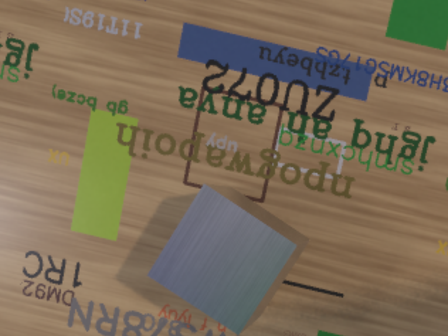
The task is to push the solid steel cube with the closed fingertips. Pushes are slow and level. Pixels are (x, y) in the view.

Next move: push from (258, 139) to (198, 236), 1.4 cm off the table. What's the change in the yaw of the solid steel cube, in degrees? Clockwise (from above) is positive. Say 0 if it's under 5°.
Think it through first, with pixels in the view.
In the view, it goes mostly down.
The center of mass is at (234, 256). Projected to the push's height, it's at (239, 254).
The push's line passes left of the center of mass.
Pushing down, left of the center of mass, turns it counterclockwise.
Answer: -54
